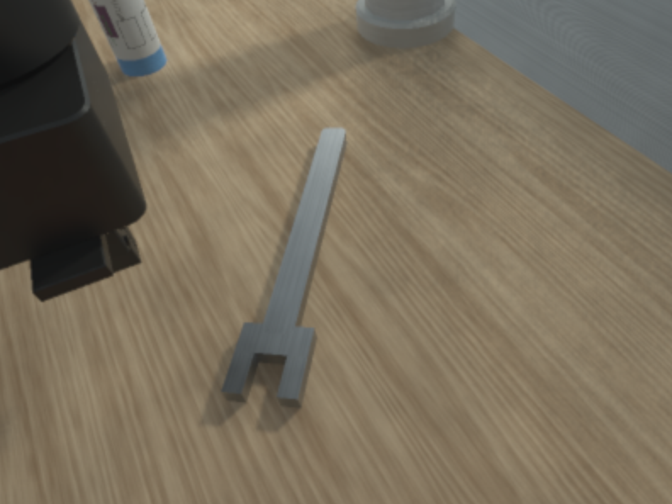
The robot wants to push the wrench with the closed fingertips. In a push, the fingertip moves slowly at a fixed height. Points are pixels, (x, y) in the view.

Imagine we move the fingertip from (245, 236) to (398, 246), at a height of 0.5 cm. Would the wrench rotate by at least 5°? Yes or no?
Yes
